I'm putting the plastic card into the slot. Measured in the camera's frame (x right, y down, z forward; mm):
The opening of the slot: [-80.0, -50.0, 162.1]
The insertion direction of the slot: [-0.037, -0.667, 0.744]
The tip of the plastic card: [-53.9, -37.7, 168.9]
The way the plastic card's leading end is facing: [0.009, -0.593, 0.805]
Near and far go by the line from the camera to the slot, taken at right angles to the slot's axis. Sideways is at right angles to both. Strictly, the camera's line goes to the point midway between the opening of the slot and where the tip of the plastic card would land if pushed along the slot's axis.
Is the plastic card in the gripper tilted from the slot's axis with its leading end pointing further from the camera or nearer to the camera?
further
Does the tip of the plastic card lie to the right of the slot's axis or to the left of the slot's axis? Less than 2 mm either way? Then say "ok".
right
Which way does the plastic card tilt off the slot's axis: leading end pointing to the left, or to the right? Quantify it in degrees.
right, 6°
